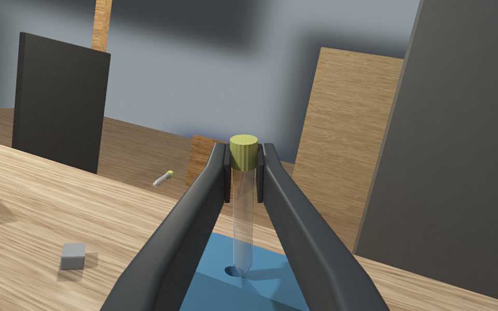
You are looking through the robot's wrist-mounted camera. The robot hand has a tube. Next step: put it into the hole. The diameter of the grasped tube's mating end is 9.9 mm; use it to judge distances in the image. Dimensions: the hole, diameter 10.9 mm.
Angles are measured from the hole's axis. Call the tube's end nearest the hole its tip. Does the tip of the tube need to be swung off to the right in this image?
No.
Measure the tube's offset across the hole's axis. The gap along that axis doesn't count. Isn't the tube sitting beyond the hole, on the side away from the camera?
No
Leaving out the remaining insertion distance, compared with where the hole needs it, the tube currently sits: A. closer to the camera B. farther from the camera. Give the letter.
A
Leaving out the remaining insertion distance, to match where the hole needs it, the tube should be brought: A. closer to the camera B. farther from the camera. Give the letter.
B
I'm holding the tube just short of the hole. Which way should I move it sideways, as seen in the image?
Left.
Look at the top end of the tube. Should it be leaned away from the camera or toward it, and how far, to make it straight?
Away from the camera, 15 degrees
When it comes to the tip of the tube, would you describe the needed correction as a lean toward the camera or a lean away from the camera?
Toward
